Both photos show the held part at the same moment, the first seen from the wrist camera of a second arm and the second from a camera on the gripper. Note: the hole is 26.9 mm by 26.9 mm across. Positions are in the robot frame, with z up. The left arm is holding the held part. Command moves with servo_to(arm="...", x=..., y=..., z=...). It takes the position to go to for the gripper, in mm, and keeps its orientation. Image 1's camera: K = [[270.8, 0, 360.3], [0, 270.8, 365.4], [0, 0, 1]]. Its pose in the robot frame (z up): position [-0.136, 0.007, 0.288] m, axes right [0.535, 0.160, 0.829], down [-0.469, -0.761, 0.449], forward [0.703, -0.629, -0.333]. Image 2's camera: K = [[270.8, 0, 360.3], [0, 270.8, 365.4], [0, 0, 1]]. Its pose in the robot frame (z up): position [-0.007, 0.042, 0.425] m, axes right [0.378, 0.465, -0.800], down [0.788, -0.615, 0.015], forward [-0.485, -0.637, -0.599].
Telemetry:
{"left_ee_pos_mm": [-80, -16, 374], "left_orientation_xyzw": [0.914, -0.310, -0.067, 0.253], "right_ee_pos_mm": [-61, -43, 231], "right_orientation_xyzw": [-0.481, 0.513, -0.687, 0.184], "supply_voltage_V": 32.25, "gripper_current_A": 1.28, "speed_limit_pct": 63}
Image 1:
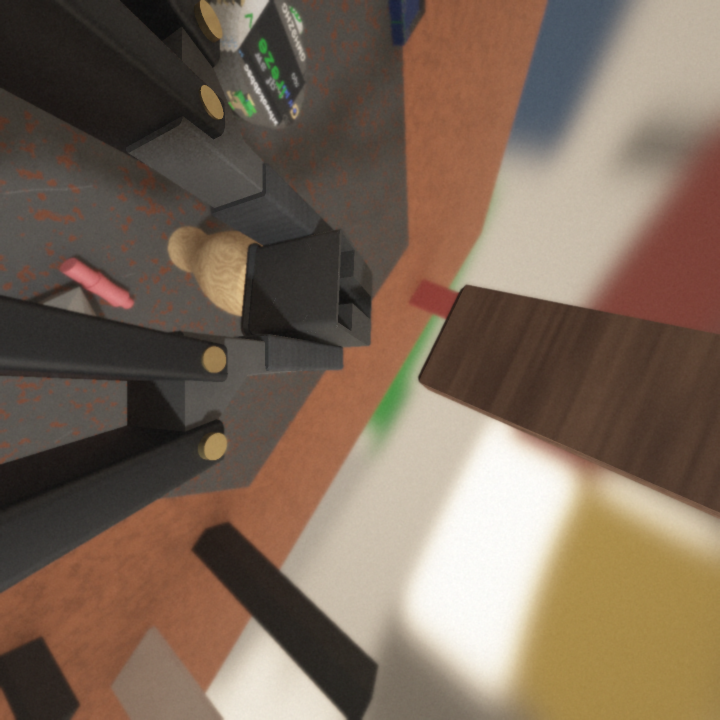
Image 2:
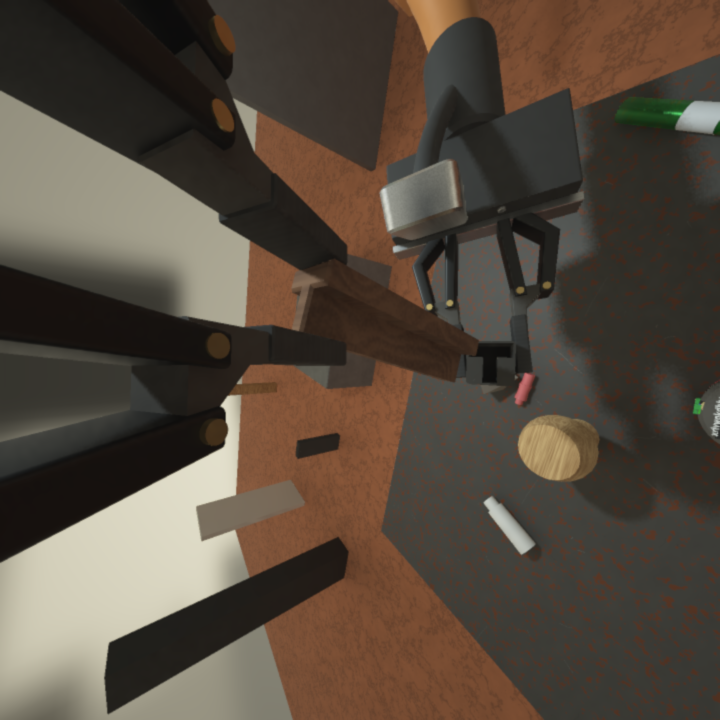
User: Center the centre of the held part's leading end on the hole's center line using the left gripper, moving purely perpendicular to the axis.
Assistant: servo_to(arm="left", x=-69, y=-3, z=365)
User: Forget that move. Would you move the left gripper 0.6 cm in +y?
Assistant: servo_to(arm="left", x=-80, y=-10, z=374)
